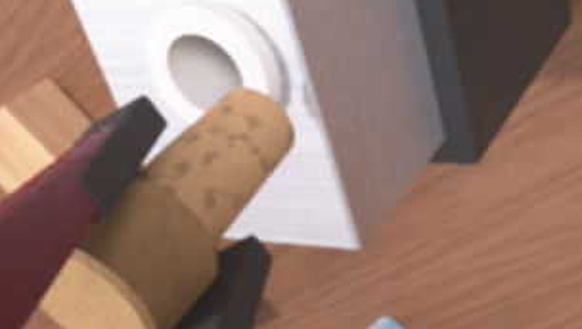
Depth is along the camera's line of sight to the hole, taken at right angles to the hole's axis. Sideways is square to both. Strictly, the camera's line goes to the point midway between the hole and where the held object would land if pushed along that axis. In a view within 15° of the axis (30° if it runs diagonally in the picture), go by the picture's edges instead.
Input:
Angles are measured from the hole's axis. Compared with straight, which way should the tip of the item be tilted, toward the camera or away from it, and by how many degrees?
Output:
Away from the camera, 5°
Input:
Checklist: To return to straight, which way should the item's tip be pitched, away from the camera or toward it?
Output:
The tip should be pitched 5° away from the camera.
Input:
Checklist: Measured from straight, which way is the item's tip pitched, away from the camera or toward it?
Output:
The tip is pitched 5° toward the camera.
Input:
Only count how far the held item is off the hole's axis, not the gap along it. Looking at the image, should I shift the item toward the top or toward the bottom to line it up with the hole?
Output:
Shift it toward the top of the image.
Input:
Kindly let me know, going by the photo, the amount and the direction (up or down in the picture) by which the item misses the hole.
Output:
Down, 12.5 mm
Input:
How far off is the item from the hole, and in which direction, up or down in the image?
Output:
12.5 mm down
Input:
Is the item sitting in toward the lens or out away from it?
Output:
in
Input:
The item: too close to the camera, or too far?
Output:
Too close
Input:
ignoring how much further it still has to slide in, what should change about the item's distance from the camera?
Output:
make it farther
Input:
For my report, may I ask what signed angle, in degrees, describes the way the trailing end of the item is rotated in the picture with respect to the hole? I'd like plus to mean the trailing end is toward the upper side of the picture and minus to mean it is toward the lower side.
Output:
-3°
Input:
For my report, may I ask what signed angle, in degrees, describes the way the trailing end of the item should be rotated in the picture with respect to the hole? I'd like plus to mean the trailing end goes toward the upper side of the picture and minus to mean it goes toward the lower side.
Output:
+3°
